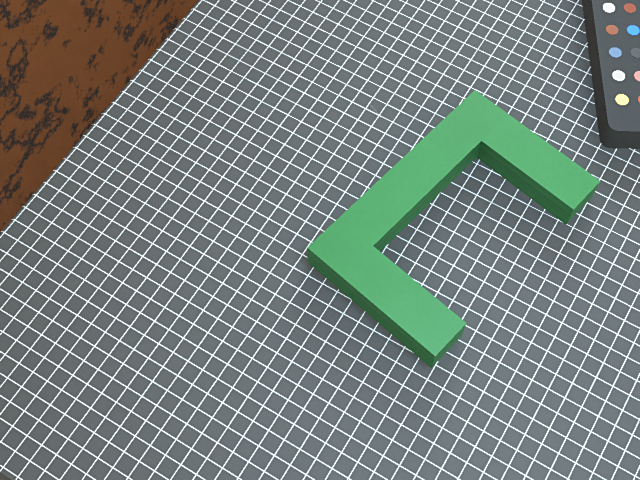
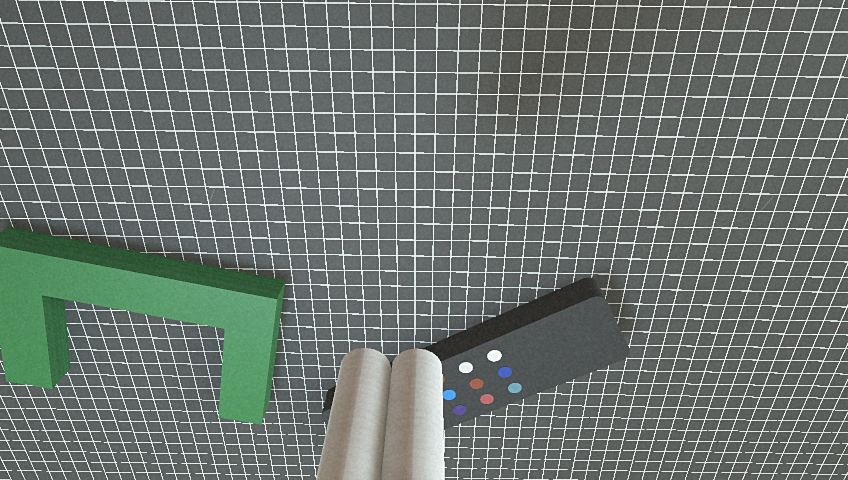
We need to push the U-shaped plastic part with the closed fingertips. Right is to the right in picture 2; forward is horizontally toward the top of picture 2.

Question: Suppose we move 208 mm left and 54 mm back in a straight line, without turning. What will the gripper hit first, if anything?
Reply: Nothing
